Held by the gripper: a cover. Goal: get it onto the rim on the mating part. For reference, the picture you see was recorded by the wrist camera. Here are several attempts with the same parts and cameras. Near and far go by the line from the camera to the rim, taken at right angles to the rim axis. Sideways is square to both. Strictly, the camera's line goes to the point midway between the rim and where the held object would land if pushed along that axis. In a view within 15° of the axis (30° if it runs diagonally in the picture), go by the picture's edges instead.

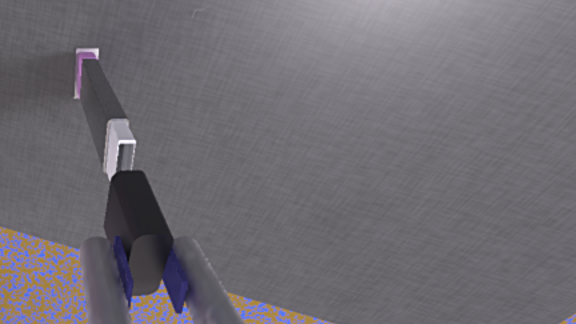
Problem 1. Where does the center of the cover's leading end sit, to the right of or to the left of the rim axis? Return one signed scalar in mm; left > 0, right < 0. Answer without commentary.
4.5
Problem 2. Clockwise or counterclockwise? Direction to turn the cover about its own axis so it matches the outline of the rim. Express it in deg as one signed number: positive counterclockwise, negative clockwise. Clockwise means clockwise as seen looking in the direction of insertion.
0.2
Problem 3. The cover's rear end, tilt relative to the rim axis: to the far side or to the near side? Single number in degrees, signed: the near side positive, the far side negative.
-8.1
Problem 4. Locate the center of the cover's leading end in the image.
[123, 202]
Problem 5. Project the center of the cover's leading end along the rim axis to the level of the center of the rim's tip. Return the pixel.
[112, 170]
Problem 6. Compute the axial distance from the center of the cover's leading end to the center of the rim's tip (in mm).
22.5

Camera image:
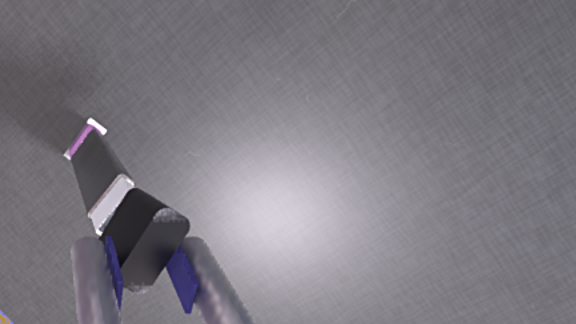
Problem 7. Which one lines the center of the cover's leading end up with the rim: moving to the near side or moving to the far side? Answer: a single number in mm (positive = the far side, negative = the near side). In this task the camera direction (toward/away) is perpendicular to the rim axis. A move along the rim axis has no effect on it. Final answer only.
3.8
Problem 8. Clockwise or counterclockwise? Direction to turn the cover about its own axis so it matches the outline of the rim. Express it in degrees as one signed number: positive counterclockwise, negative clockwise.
-5.6
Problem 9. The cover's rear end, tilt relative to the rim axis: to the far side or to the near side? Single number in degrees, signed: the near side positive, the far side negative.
5.6
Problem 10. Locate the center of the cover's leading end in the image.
[124, 224]
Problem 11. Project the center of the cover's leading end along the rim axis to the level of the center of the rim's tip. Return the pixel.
[116, 206]
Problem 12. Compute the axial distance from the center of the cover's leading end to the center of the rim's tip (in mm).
16.8

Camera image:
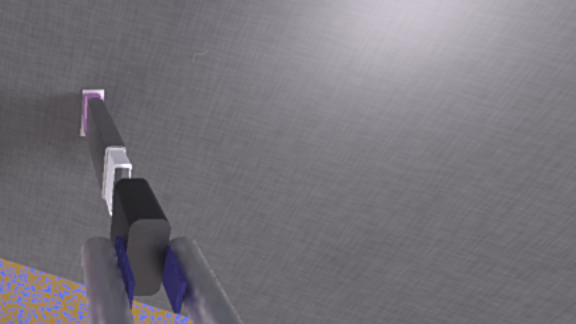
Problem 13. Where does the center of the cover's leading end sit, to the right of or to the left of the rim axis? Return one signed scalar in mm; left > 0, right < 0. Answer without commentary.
0.0
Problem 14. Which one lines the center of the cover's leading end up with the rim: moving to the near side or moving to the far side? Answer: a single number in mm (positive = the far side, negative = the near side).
0.0
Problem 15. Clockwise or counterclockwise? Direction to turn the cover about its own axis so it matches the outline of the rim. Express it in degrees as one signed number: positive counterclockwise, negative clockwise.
0.0
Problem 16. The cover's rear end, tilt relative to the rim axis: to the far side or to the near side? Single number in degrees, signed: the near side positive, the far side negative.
0.0
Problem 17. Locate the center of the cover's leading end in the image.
[128, 213]
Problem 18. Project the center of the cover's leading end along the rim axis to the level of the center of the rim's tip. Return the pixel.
[120, 190]
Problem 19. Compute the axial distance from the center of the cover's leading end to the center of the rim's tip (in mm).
19.6
